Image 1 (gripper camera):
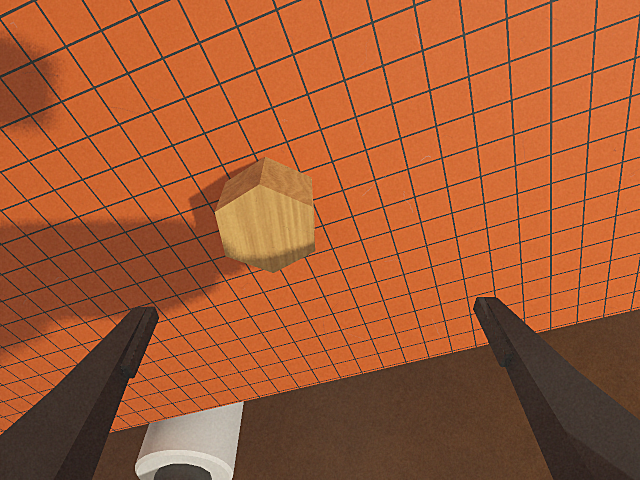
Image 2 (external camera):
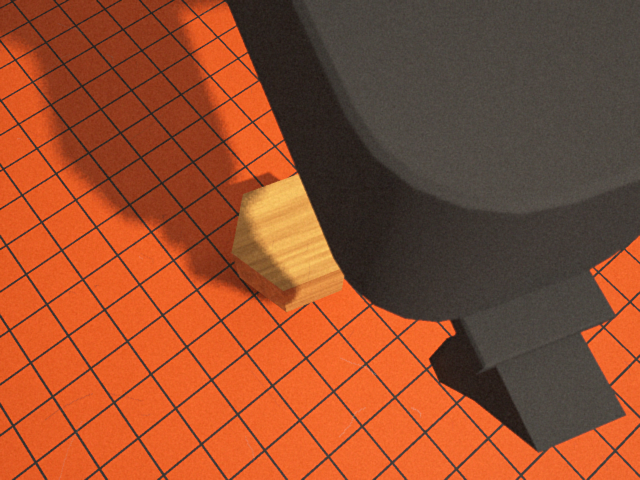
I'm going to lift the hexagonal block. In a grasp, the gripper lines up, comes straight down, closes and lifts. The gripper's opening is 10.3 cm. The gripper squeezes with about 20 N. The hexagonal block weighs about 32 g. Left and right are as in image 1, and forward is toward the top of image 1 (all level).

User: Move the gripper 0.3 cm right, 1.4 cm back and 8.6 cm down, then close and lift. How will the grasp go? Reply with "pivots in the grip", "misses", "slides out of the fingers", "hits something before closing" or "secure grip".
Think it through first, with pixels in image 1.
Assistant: Open fingertips: [222, 209] and [416, 204]
Their height above the table: 0.9 cm
Way in: clear.
The fingers overlap it by 2.1 cm from their tips.
Width at the pads: 4.5 cm
Once gripped, the pads press on it head-on.
Weight: about 32 g
Center of mass: [269, 215], 0.1 cm horizontally from the middle of where it's gripped
The pads can hold that.
Answer: secure grip
